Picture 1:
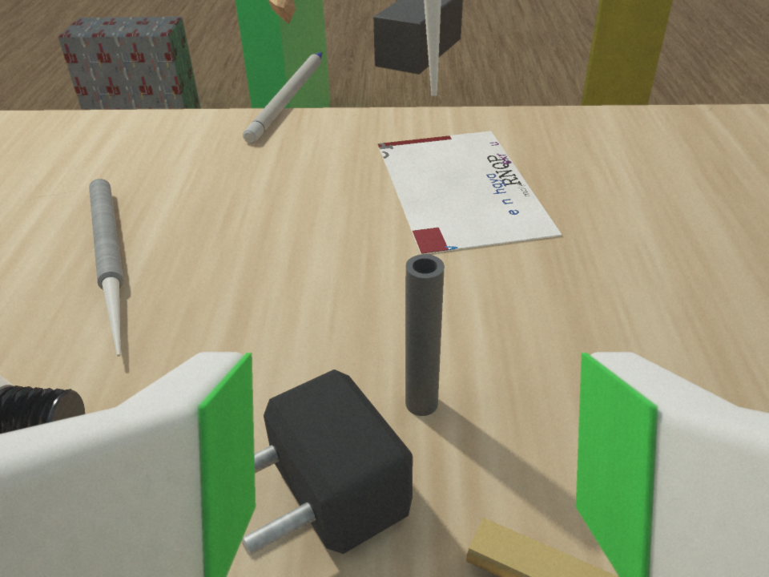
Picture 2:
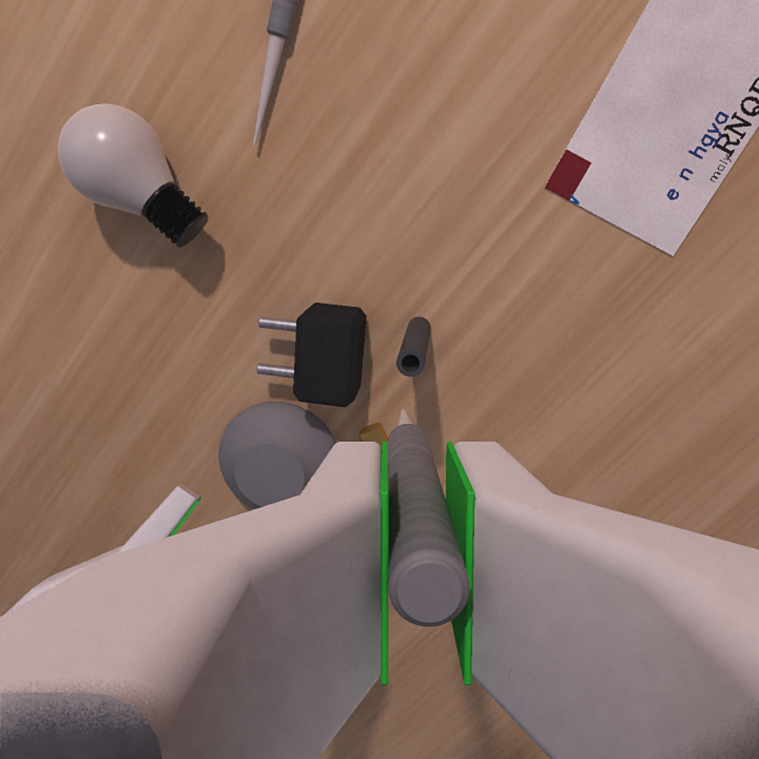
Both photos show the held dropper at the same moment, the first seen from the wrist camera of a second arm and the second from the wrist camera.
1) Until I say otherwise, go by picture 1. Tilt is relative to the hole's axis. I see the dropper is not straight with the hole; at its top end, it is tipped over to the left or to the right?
It is tipped to the left.
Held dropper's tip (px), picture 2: (403, 411)
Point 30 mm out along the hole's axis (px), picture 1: (427, 153)
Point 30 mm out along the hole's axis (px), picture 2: (403, 393)
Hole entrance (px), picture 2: (410, 363)
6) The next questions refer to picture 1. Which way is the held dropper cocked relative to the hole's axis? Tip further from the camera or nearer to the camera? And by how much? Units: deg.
Nearer, 12.1°
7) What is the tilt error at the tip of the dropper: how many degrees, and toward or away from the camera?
12.1° toward the camera
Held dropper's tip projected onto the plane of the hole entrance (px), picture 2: (413, 364)
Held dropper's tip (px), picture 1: (434, 95)
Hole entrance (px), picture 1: (424, 265)
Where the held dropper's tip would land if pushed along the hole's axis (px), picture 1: (429, 264)
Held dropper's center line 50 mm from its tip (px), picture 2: (410, 458)
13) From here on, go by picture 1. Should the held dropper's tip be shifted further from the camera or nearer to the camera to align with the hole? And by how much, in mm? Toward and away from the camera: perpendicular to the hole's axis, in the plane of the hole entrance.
0 mm
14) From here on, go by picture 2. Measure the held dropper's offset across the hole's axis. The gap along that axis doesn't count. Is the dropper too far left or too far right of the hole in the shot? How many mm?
Right, 1 mm
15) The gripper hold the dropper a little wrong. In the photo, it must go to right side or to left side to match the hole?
Left side
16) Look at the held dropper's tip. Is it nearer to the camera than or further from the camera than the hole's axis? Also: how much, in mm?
0 mm
